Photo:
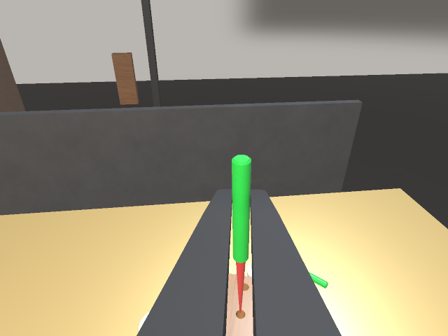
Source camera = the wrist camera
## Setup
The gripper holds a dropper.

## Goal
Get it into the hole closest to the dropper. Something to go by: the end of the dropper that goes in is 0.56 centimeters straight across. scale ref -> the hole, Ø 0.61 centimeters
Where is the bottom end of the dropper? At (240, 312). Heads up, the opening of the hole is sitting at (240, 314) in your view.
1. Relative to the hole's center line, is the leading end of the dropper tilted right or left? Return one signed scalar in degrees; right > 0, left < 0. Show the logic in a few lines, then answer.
Leading end at (240, 312)
50 mm back along its center line: (240, 257)
If it were straight, that would be at (242, 254)
The difference has a component of 2.0 px left
At about 1.87 px/mm, that's 2.0 / 1.87 = 1.1 mm
Its top leans asin(1.1 / 50) = 1° that way, so its leading end points right
Answer: 1

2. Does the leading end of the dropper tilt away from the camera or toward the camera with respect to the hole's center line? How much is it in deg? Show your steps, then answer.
Leading end at (240, 312)
50 mm back along its center line: (240, 257)
If it were straight, that would be at (242, 254)
The difference has a component of 3.4 px toward the camera
At about 1.41 px/mm, that's 3.4 / 1.41 = 2.4 mm
Its top leans asin(2.4 / 50) = 3° that way, so its leading end points away from the camera
Answer: 3 degrees away

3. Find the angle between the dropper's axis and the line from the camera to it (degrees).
31

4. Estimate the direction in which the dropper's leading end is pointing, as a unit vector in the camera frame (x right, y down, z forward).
[0.03, 0.85, 0.53]

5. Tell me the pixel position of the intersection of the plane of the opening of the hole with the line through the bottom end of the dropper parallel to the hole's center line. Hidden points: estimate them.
(240, 316)
